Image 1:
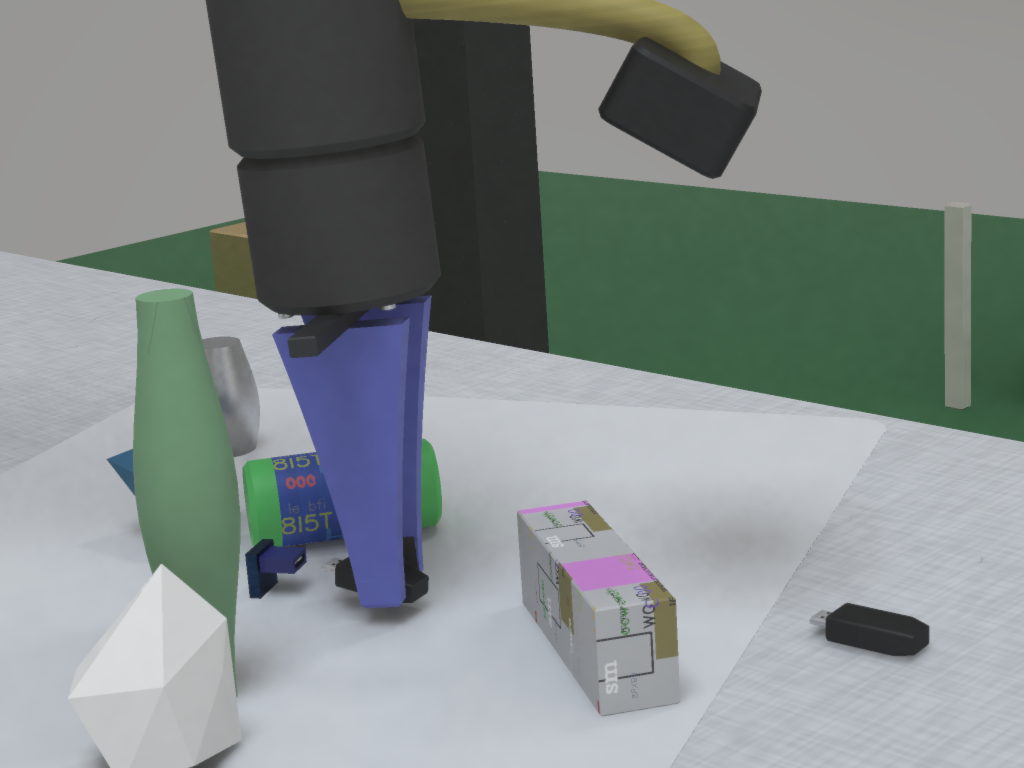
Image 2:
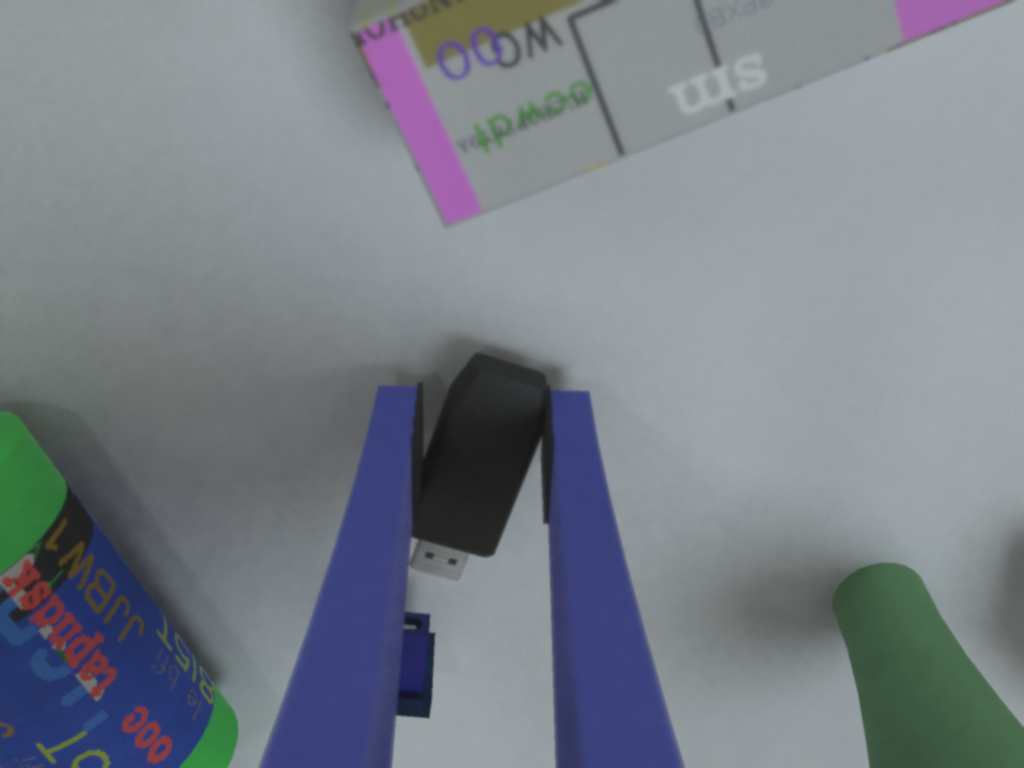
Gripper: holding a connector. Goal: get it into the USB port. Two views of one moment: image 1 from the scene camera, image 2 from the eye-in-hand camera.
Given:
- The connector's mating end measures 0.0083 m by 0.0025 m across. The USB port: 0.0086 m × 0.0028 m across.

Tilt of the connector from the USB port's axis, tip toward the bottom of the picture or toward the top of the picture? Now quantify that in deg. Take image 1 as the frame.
up, 11 degrees

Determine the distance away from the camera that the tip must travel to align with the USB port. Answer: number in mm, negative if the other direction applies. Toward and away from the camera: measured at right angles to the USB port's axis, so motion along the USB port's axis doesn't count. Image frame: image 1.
+5.2

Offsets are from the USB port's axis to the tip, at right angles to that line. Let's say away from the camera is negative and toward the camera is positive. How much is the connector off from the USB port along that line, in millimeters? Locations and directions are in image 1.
+5.2 mm

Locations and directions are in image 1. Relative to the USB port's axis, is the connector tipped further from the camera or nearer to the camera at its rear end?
nearer

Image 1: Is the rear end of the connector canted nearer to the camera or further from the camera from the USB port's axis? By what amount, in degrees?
nearer, 8 degrees
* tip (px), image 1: (328, 563)
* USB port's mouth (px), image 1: (299, 560)
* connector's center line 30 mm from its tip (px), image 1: (405, 585)
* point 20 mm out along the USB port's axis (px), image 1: (355, 563)
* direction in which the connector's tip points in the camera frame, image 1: [-0.88, -0.19, 0.43]
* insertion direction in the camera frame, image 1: [-0.96, -0.02, 0.29]
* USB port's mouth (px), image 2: (395, 622)
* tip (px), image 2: (434, 571)
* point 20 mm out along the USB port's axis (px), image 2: (406, 523)
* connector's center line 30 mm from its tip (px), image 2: (498, 403)
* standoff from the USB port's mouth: 12.4 mm
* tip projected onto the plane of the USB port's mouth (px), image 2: (426, 631)
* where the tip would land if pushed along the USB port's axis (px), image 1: (293, 562)

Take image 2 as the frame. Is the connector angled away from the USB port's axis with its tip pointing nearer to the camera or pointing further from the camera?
nearer

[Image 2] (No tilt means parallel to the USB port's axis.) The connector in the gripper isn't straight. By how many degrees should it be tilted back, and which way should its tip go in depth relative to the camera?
7°, tip away from the camera
